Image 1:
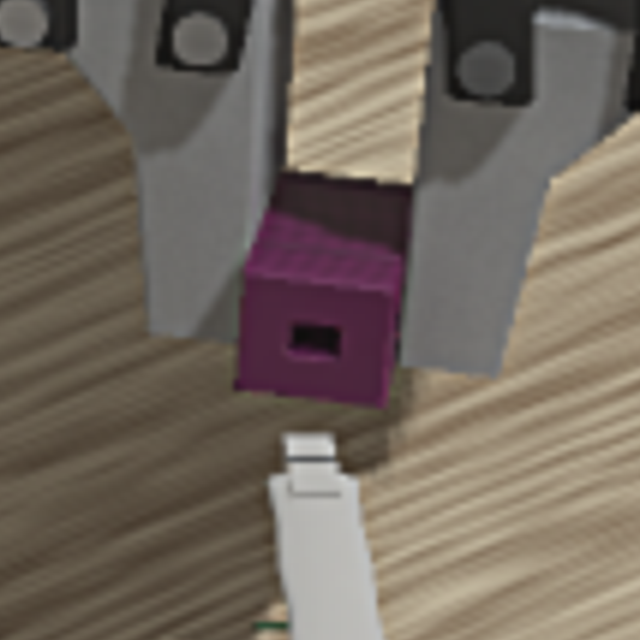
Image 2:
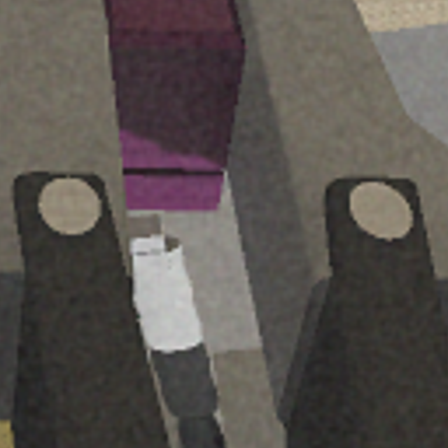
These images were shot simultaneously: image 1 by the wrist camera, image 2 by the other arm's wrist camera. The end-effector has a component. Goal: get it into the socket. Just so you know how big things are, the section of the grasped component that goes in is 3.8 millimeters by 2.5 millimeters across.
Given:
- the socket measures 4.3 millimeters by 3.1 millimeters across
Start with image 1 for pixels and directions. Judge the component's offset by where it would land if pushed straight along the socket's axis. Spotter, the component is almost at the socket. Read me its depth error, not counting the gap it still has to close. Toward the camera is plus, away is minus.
-2.1 mm
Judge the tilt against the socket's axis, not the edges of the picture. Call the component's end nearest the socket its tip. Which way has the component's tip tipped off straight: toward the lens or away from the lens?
Toward the lens, by 7°.
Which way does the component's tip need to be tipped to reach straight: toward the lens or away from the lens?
Away from the lens, by 7°.
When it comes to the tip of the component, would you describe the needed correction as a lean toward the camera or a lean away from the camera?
Away
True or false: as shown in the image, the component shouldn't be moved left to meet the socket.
False
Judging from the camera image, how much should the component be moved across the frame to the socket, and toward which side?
1.8 mm toward the left
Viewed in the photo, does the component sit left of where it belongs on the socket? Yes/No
No
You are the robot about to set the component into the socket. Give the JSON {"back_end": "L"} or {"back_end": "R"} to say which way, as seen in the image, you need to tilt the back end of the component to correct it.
{"back_end": "L"}
